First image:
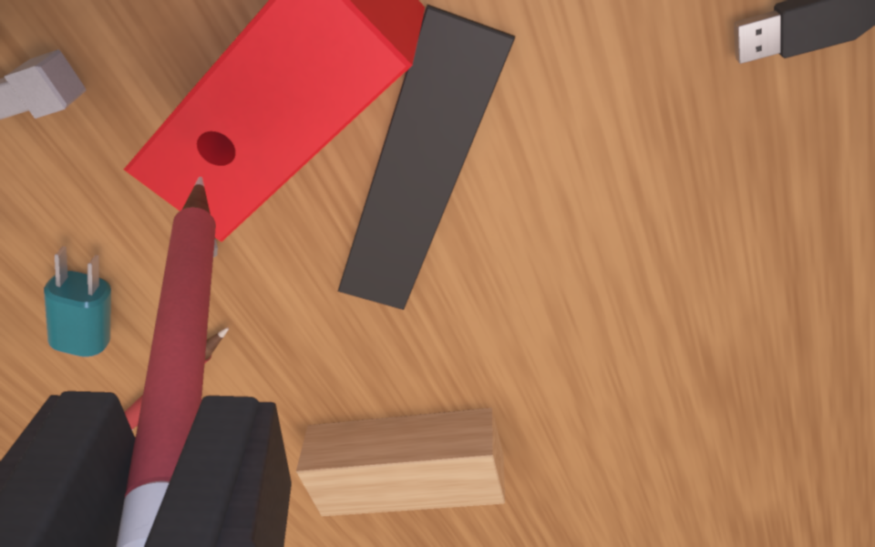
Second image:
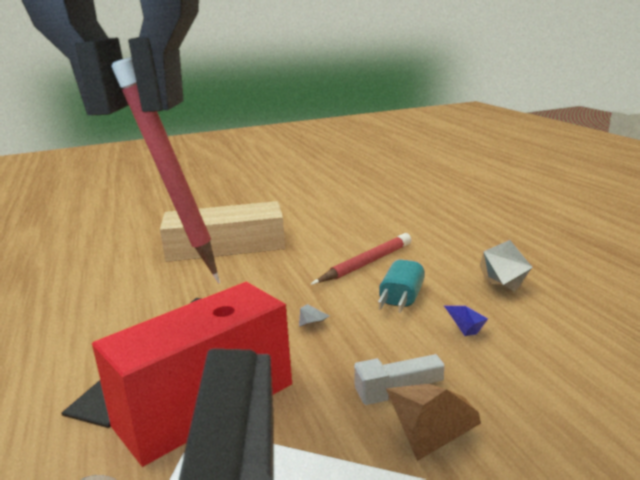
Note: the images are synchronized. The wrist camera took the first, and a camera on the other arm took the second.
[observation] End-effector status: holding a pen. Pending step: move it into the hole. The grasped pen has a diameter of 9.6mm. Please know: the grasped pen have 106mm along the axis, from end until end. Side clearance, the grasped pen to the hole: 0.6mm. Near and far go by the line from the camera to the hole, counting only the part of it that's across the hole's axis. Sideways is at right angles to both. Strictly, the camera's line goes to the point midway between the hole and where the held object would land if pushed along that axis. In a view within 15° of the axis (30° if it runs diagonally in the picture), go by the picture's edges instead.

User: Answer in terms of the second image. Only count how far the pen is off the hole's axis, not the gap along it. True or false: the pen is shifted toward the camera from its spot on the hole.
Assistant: False
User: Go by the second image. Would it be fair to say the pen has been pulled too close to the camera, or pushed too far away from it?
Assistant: pushed
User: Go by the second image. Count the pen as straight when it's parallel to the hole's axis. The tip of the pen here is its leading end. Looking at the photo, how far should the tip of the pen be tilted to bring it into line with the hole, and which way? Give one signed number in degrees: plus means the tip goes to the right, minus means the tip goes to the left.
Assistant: -15°
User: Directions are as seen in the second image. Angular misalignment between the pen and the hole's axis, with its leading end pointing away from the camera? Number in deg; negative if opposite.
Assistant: -4
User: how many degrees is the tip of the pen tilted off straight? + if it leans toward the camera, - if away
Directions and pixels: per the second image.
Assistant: +4°
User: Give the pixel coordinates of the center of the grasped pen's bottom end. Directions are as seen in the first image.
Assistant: (200,178)
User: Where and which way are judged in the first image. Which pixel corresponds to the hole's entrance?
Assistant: (216,148)
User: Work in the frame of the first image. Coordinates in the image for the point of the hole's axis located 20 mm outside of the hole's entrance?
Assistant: (191,186)
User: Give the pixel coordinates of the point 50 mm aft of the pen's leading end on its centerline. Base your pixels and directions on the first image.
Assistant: (184,301)
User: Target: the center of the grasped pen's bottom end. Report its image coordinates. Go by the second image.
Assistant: (219,283)
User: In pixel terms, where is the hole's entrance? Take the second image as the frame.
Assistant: (223,311)
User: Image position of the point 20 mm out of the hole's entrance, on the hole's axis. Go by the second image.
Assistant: (218,274)
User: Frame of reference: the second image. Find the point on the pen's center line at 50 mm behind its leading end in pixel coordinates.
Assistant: (177,186)
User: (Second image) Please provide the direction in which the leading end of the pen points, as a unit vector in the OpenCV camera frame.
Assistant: [0.31, 0.88, 0.36]
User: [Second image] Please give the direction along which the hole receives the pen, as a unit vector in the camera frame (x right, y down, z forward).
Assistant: [0.05, 0.92, 0.39]
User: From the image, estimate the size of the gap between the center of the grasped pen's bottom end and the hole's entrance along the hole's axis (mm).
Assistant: 15 mm
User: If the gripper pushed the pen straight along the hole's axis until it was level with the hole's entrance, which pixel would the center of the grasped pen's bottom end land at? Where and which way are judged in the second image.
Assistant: (222,310)
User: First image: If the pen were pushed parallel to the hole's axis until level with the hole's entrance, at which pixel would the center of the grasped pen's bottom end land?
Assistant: (218,150)
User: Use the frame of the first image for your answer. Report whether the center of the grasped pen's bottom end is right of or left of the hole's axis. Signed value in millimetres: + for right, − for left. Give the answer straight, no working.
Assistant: +1
